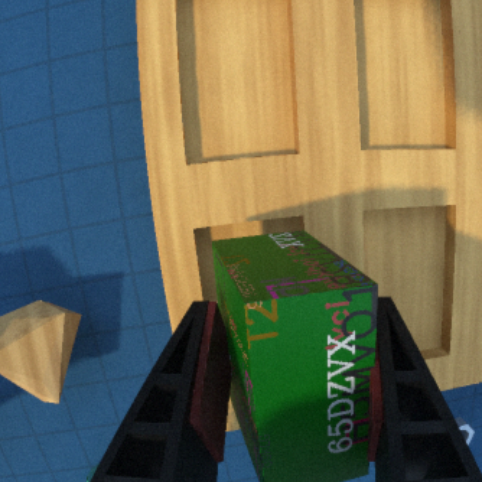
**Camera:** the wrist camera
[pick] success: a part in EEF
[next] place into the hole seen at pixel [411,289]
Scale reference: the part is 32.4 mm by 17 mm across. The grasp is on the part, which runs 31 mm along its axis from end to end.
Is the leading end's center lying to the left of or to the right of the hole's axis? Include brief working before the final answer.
Leading end at (263, 317), hole at (411, 289)
Gap along the axis ≈ 8.5 mm
Pushed straight in, it lands at (258, 302)
Its miss has a component of 154.2 px to the left
Scale that way ≈ 4.47 px/mm
Offset = 154.2 / 4.47 = 34.5 mm
So: Left
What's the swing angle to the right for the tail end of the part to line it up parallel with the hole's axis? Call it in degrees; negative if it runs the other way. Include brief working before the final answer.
Leading end at (263, 317)
30 mm back along its center line: (314, 401)
If it were straight, that would be at (292, 395)
The difference has a component of 22.4 px to the right
At about 7.25 px/mm, that's 22.4 / 7.25 = 3.1 mm
Its tail end leans asin(3.1 / 30) = 6° that way, so its leading end points to the left
So: -6
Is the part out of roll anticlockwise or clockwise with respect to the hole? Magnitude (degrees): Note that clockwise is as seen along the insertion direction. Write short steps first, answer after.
Across its leading end, its midline runs from (220, 324) to (305, 310)
Matched to the hole, that would run from (220, 325) to (305, 309)
So it's rolled about 2° clockwise
So: Clockwise, 2 deg
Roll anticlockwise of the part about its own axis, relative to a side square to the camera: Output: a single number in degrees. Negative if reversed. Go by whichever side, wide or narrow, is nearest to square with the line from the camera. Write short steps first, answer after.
Across its leading end, its midline runs from (220, 324) to (305, 310)
Square to the camera, that would run from (225, 340) to (301, 294)
So it's rolled about 24° clockwise
So: -24
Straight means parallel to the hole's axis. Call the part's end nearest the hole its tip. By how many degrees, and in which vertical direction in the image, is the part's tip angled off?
3° up
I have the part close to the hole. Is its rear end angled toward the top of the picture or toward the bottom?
Bottom
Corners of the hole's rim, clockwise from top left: (362, 210), (456, 204), (449, 355), (366, 370)
